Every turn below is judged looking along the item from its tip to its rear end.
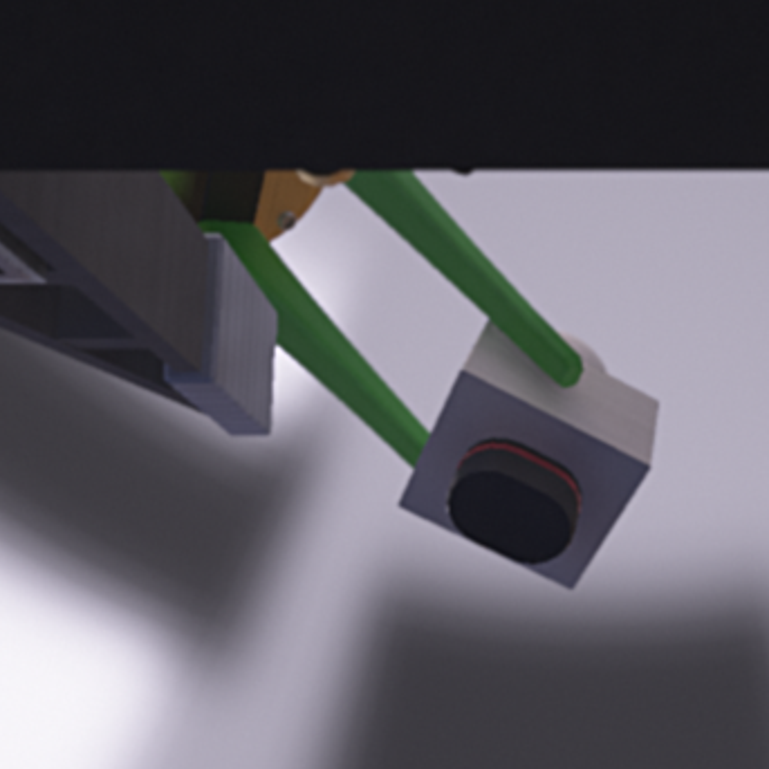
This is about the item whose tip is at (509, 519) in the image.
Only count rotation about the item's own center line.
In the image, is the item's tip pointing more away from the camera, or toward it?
toward
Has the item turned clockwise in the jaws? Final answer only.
yes
